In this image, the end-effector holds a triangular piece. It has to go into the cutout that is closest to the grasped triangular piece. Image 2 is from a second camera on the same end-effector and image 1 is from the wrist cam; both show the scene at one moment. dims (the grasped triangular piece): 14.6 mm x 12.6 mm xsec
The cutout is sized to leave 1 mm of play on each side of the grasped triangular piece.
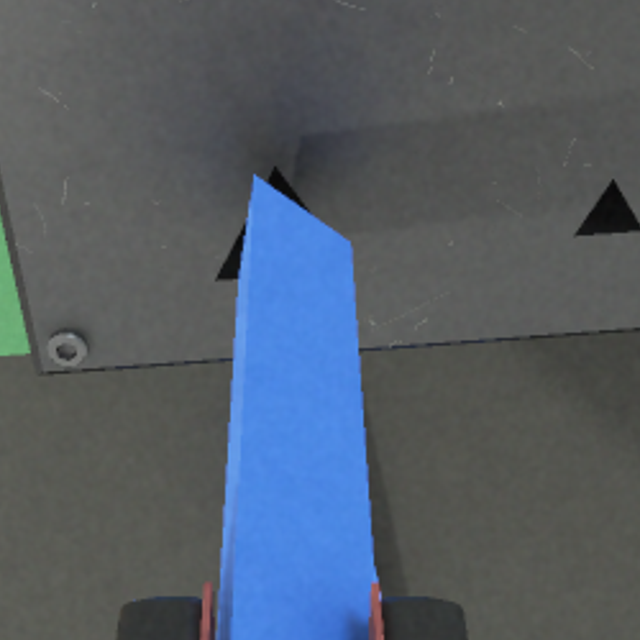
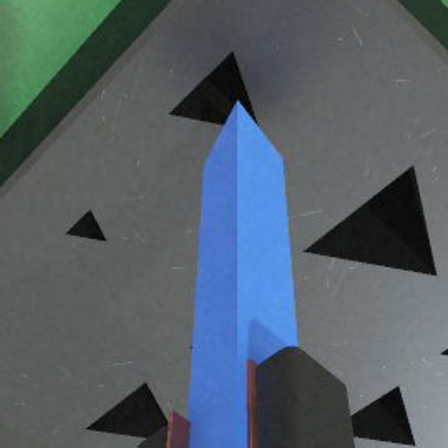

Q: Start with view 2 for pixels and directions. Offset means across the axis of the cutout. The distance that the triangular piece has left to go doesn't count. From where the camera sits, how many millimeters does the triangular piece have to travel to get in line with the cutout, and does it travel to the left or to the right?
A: 4 mm, to the left

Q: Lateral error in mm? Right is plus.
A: 4 mm

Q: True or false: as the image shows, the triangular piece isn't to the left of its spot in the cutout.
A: True

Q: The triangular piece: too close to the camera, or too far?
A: Too far

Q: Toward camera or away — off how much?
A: 4 mm away from the camera.

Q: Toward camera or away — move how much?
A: 4 mm toward the camera.

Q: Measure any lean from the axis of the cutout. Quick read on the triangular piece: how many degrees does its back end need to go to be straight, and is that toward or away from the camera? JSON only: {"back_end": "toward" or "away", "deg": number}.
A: {"back_end": "away", "deg": 3}

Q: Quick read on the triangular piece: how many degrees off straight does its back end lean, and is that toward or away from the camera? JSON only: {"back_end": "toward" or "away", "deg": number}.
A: {"back_end": "toward", "deg": 3}

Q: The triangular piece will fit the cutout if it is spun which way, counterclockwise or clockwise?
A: clockwise

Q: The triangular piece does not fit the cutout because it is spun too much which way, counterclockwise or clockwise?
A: counterclockwise

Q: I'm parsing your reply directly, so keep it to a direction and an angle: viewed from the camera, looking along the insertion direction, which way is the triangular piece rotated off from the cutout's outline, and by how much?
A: counterclockwise 18°
